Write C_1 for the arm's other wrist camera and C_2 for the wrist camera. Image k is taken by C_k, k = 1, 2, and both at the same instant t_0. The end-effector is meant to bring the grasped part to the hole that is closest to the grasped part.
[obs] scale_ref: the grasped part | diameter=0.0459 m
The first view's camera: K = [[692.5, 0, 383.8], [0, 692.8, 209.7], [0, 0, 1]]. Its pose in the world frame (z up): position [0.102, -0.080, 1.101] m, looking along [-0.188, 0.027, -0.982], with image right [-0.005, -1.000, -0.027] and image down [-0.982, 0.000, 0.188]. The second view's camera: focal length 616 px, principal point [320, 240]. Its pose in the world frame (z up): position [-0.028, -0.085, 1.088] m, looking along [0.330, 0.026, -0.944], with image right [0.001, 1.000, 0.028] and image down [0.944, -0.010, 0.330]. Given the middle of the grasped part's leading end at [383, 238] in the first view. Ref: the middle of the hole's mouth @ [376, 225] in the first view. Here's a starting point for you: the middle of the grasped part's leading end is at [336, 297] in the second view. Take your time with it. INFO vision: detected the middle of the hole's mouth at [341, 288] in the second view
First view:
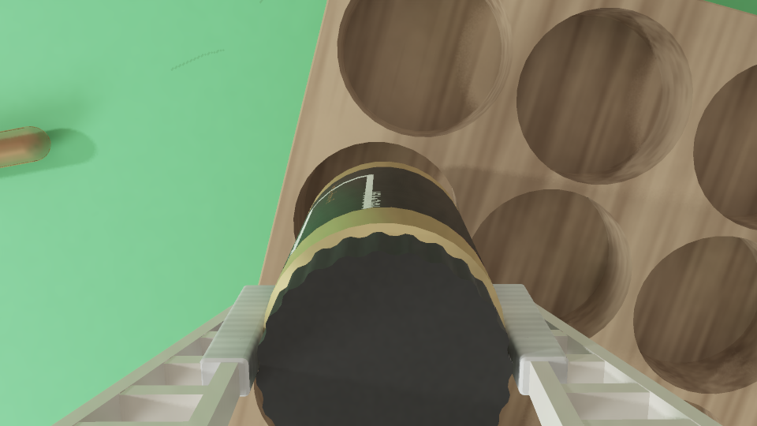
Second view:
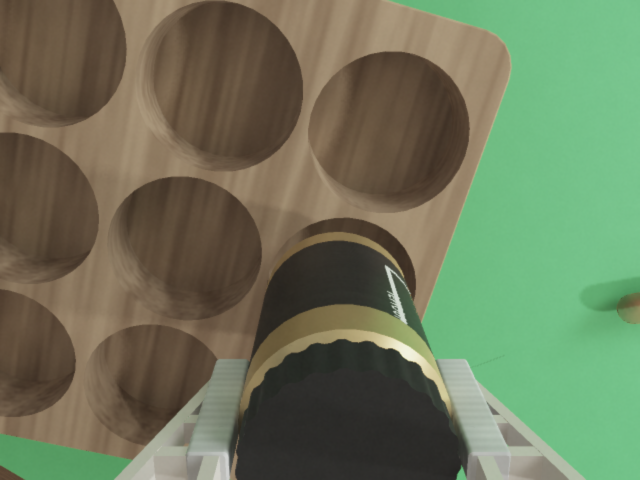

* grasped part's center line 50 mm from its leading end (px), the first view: [384, 298]
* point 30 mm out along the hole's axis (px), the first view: [372, 249]
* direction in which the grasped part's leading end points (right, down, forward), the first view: [0.00, -0.23, 0.97]
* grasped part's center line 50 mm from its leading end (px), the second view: [341, 374]
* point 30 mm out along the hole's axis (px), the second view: [348, 329]
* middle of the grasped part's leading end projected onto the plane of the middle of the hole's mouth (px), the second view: [334, 284]
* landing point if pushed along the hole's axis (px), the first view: [384, 230]

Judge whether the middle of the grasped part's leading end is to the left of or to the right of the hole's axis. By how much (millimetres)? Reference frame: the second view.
left, 2 mm

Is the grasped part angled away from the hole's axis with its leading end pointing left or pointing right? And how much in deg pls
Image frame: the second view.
right, 1 degree

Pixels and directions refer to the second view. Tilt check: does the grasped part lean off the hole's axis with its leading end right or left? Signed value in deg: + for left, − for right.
-1

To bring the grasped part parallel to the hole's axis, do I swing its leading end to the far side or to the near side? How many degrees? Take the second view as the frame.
near side, 2 degrees

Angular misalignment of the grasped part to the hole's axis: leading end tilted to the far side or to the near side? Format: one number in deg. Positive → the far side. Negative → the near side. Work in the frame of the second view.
+2

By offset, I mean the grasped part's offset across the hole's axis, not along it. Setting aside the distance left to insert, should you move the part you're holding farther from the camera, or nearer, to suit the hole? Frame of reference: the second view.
Farther

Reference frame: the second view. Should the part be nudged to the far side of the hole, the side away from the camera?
Yes
